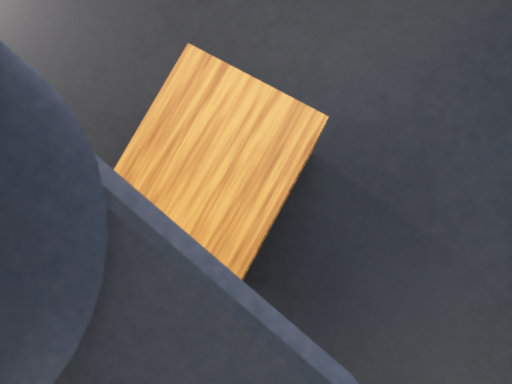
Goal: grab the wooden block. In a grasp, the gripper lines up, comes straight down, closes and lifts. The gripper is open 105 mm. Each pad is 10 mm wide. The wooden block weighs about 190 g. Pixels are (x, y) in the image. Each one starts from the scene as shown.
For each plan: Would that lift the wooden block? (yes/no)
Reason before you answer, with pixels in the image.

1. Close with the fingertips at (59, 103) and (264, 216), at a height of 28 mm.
Way in: a finger hits the wooden block at (273, 198).
Answer: no

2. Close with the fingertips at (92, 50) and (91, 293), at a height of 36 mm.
Way in: clear.
The fingers overlap it by 28 mm from their tips.
They only catch its edge, so the first finger pushes it aside.
Answer: no

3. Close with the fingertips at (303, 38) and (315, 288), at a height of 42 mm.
Way in: clear.
The fingers overlap it by 22 mm from their tips.
They meet a corner or a slope.
That's too steep for friction to hold.
Answer: no

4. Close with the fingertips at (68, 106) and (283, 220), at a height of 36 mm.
Way in: clear.
The fingers overlap it by 28 mm from their tips.
Width at the pads: 60 mm
Once gripped, the pads press on it head-on.
Weight: about 190 g
Center of mass: (212, 186), 2 mm horizontally from the middle of where it's gripped
The pads can hold that.
Answer: yes

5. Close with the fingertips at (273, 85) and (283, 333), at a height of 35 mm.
Way in: clear.
The fingers overlap it by 29 mm from their tips.
They meet a corner or a slope.
That's too steep for friction to hold.
Answer: no
